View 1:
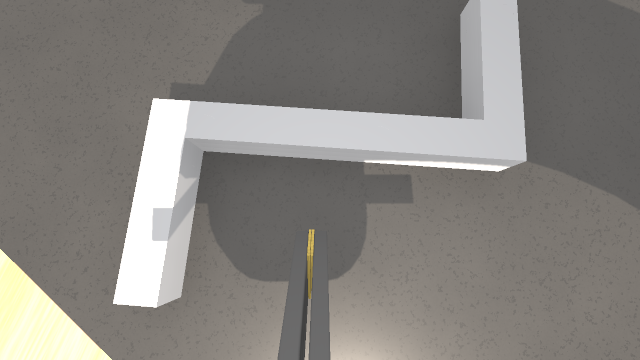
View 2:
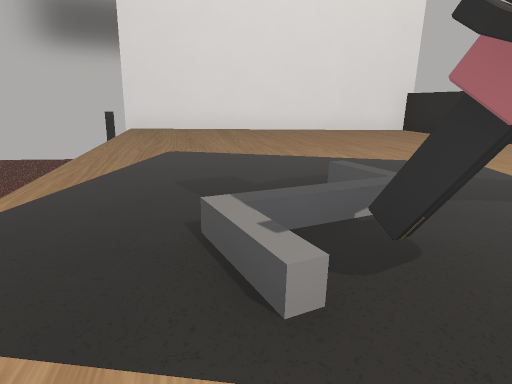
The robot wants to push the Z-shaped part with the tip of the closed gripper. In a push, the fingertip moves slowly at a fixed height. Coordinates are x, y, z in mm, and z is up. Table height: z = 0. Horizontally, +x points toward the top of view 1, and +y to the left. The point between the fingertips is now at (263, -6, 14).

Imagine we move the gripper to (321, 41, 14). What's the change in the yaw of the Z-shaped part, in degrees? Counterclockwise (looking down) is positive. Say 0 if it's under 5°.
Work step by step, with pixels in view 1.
The push goes from (312, 249) to (203, 112).
In view 1, it goes mostly up.
The center of mass is at (333, 136).
The push's line passes left of the center of mass.
Pushing up, left of the center of mass, turns it clockwise.
Answer: -10
